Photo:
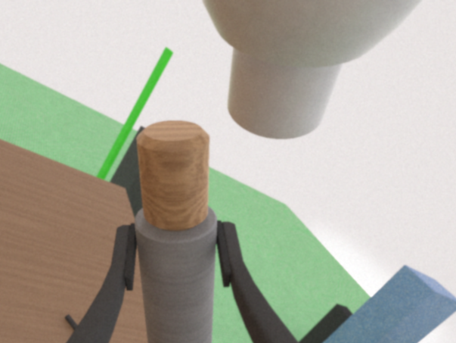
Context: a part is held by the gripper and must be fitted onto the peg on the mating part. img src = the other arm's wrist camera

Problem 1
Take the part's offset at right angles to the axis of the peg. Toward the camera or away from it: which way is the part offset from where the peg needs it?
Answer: Away

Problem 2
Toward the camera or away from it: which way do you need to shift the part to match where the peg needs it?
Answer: Toward

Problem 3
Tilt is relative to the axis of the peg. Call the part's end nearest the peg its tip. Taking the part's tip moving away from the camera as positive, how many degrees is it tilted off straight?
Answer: 21°

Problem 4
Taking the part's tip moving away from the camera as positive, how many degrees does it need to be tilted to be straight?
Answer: -21°

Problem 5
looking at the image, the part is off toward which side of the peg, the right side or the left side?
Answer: the right side

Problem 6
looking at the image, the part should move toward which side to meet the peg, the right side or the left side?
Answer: the left side
